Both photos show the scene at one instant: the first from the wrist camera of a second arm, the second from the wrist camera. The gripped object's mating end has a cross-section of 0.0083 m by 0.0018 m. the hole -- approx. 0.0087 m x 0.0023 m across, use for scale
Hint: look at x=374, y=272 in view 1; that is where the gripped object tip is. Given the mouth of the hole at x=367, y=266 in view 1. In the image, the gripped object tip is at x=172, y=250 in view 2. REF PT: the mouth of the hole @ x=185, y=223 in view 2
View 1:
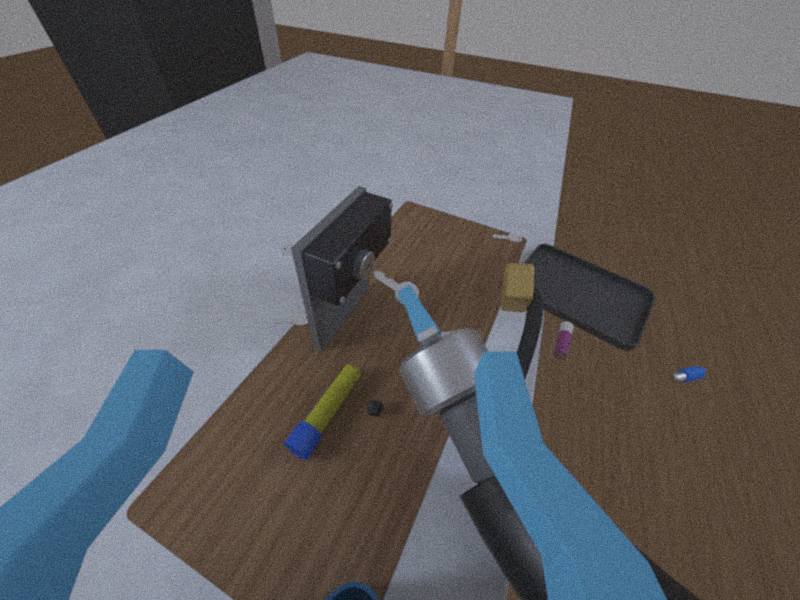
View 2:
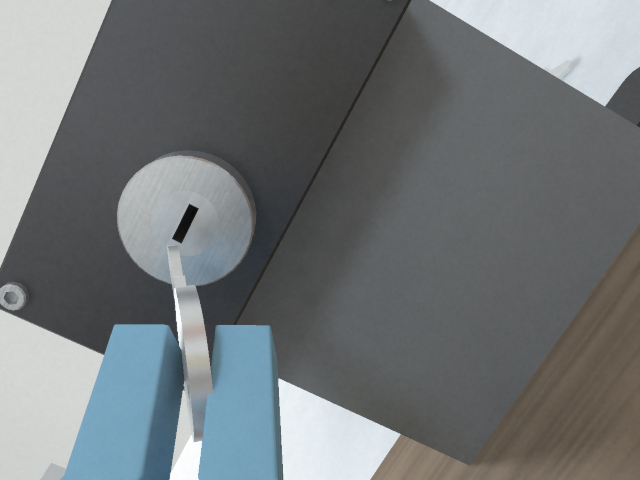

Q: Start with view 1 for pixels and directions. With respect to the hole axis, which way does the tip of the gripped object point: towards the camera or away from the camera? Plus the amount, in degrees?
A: 13° towards
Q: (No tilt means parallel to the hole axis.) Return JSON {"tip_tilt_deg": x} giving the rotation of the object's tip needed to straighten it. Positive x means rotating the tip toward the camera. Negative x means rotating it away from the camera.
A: {"tip_tilt_deg": -13}
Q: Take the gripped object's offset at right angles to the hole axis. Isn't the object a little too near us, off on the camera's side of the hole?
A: Yes
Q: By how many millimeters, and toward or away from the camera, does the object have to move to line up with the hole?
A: 1.8 mm away from the camera.
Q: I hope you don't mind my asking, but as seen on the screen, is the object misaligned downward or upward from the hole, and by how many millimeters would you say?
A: Downward, 2.6 mm
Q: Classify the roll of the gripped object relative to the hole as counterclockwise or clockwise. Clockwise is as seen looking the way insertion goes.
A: Counterclockwise
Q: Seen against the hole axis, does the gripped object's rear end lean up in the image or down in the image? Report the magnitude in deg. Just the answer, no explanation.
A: 14° down
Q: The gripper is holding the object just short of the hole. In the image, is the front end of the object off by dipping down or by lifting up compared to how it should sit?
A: up
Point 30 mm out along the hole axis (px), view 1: x=396, y=276
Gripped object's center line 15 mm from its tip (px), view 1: x=388, y=280
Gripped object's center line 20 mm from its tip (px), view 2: x=182, y=302
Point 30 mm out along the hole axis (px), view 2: x=151, y=270
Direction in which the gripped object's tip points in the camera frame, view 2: [-0.30, -0.43, 0.85]
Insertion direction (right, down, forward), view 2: [-0.04, -0.28, 0.96]
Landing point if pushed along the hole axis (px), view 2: x=181, y=237
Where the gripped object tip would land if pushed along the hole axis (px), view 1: x=366, y=268
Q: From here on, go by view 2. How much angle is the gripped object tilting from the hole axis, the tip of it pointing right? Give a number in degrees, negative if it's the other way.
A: -15
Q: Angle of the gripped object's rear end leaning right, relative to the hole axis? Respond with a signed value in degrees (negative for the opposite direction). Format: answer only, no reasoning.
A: 15
